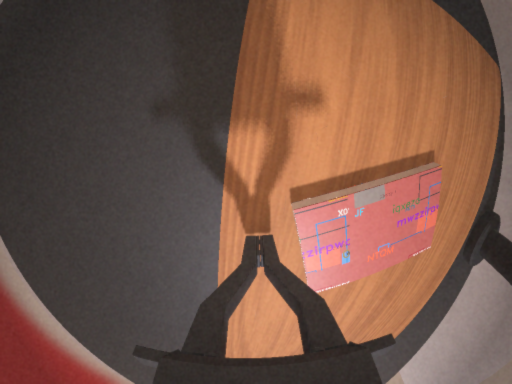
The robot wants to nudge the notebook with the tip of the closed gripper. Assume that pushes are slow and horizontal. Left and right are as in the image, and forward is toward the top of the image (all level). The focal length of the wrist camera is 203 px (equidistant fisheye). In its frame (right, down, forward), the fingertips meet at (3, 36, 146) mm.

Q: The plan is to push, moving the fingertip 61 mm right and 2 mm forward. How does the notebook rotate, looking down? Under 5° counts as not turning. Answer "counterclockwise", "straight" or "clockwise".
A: straight

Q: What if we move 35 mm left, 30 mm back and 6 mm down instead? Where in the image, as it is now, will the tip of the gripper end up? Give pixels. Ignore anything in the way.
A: (217, 266)

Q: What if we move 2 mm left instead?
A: (256, 241)
